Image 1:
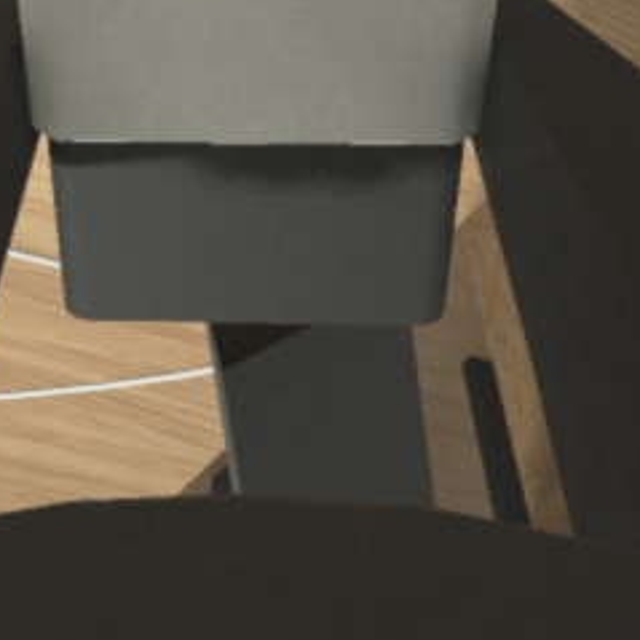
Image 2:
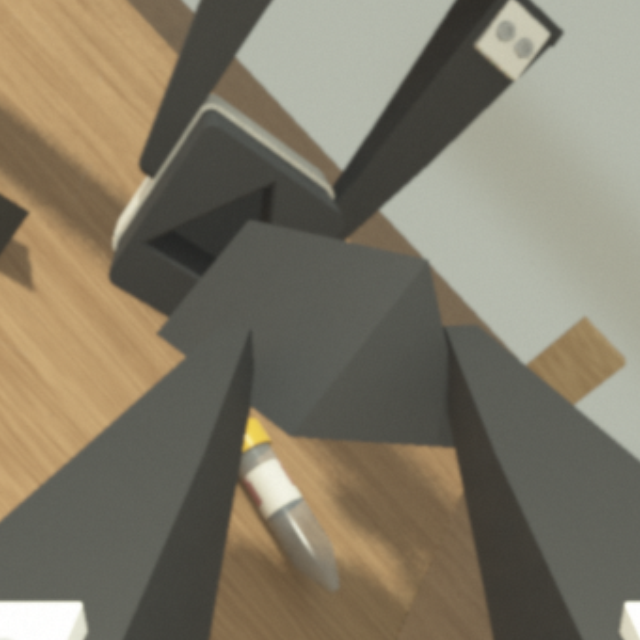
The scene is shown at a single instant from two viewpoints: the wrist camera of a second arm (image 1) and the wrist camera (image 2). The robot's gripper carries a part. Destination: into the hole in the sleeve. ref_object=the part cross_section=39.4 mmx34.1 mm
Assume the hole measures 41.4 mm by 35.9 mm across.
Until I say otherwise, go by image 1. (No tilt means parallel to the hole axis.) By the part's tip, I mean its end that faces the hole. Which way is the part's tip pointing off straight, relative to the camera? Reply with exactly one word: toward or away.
away
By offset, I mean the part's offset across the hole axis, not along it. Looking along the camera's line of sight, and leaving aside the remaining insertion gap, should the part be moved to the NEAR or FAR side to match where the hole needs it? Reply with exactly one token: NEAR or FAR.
NEAR
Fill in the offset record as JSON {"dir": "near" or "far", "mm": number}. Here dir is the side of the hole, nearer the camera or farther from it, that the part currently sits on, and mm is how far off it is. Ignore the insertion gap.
{"dir": "far", "mm": 4.2}
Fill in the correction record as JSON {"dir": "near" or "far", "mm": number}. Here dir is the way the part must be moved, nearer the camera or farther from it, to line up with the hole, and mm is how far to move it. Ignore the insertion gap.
{"dir": "near", "mm": 4.2}
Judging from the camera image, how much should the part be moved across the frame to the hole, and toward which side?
3.4 mm toward the left
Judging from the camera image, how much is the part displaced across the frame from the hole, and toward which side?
3.4 mm toward the right
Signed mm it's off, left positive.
-3.4 mm
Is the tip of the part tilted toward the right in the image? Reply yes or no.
no
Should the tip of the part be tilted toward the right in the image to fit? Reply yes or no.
yes
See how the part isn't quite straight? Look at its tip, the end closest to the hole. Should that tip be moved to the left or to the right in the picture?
Right
